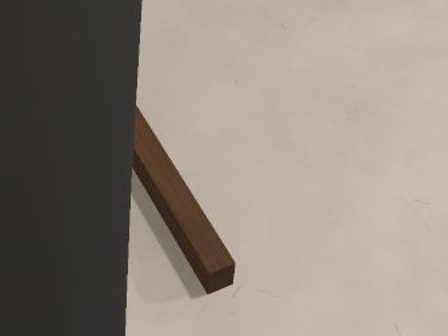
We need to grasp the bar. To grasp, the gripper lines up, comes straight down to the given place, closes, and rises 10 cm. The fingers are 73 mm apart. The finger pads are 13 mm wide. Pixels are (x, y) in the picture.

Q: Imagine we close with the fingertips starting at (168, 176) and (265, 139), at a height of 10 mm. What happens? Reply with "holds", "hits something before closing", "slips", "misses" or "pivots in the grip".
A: hits something before closing
